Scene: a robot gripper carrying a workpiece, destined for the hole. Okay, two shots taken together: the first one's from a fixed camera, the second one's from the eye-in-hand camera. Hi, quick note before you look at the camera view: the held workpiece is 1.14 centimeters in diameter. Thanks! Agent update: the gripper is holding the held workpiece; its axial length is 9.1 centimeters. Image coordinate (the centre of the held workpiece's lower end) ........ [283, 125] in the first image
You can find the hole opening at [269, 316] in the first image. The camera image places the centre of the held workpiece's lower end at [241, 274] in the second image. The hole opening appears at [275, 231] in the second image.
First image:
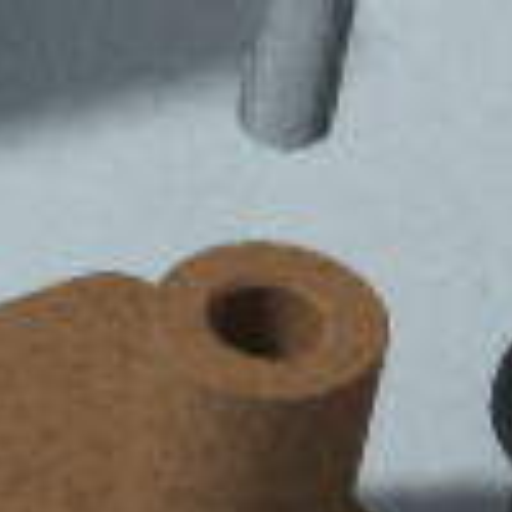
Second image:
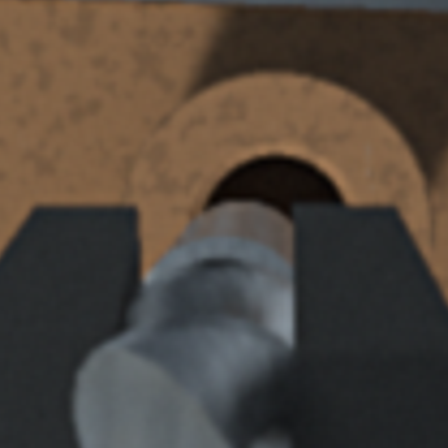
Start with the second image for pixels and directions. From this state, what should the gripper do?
Shift the workpiece 2 mm right and 2 mm up in the image. Then push it straight in.
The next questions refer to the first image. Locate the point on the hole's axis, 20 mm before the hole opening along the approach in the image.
[294, 189]
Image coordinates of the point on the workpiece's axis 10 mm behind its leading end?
[296, 58]
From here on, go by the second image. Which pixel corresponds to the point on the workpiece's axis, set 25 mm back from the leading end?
[230, 306]
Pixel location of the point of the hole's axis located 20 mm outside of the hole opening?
[272, 246]
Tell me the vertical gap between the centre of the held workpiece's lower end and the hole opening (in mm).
29
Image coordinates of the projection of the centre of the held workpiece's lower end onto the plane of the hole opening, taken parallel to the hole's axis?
[250, 248]
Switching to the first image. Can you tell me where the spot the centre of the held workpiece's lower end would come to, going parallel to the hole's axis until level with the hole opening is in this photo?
[248, 309]
